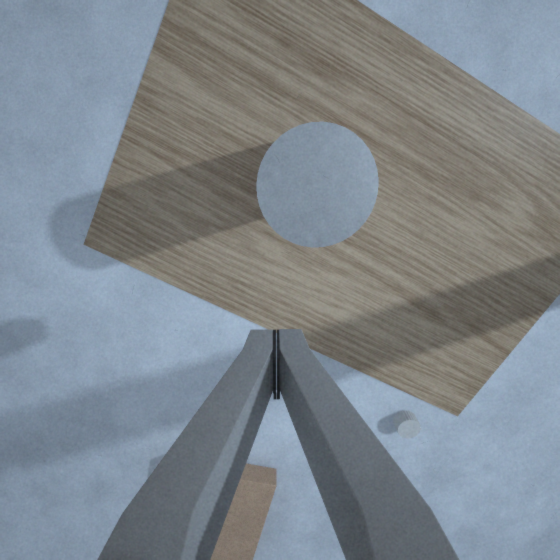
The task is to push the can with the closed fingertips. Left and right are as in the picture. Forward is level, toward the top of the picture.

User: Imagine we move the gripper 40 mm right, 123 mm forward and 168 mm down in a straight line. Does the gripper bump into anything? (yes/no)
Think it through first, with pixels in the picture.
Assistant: Path of the gripper's tip: (276, 348) to (327, 87)
Height above the table: 162 mm to -6 mm
After 48 mm, a finger hits the can at (312, 247).
Answer: yes
